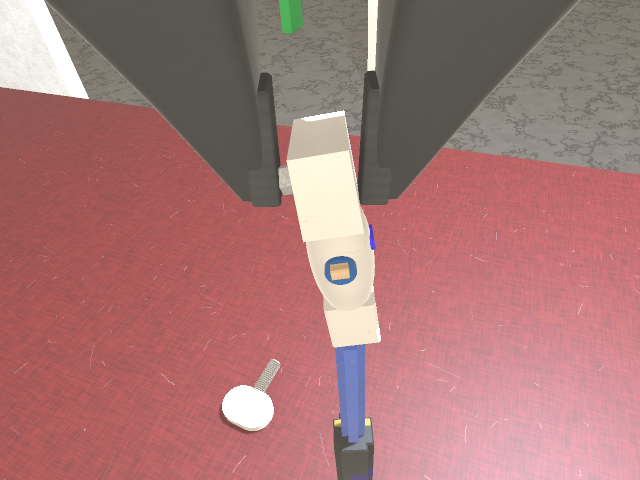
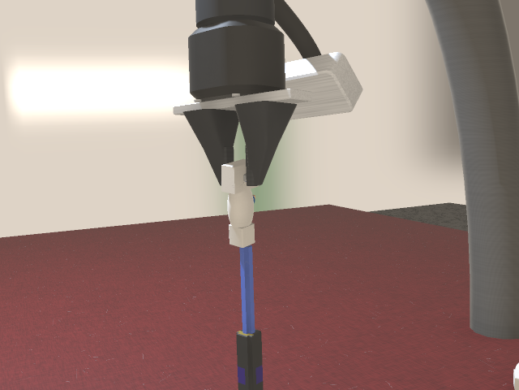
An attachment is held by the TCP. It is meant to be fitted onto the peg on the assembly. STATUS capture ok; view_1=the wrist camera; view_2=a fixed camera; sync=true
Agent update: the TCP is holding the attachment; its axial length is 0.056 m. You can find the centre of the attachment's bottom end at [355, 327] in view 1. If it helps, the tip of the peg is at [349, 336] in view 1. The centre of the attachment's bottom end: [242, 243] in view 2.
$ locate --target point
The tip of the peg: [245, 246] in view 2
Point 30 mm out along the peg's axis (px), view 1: [346, 260]
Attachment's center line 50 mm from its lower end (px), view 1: [323, 161]
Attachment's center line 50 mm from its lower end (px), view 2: [239, 172]
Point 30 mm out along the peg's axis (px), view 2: [244, 202]
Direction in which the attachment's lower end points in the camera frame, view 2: [0.03, 0.96, 0.29]
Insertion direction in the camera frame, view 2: [0.03, 0.99, 0.13]
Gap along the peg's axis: 1.9 mm
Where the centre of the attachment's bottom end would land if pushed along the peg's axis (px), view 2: [242, 246]
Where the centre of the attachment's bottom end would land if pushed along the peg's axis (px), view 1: [355, 331]

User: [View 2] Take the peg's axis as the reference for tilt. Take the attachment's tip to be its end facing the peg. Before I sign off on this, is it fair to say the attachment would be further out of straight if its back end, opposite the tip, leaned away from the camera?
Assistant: No

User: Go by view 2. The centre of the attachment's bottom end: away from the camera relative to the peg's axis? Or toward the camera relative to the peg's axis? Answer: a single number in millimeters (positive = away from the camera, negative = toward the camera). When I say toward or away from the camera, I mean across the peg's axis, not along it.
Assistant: 0.0

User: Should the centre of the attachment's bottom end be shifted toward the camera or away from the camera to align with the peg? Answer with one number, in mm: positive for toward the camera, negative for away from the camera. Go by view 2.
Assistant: 0.0

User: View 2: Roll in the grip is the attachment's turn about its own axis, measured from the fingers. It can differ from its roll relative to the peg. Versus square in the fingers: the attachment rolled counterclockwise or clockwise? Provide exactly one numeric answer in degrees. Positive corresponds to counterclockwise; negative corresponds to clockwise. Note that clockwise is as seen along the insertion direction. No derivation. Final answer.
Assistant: -1

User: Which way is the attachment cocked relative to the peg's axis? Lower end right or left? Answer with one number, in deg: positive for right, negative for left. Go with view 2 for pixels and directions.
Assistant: 0

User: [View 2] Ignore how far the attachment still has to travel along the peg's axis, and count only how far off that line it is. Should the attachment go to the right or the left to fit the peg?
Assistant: It should go to the right.

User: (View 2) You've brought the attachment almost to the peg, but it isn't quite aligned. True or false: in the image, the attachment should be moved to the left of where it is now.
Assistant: False

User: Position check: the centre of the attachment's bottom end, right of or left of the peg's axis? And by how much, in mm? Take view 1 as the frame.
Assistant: Right, 1.7 mm

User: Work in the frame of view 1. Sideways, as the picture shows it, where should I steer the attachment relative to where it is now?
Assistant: Further left

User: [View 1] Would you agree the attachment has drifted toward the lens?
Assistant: No
